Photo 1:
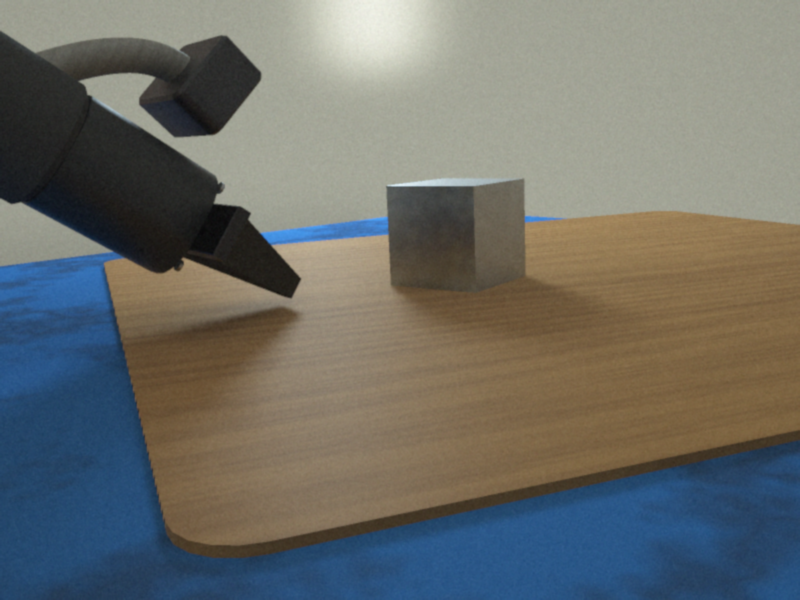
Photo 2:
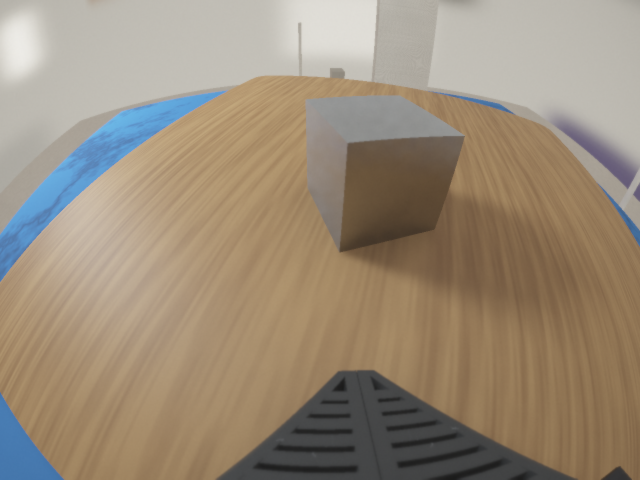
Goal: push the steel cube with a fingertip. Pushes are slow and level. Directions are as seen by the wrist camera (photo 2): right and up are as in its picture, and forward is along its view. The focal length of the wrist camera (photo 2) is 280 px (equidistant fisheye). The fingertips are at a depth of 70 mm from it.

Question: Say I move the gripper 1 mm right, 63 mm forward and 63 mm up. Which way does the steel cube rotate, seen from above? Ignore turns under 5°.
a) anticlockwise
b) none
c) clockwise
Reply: c
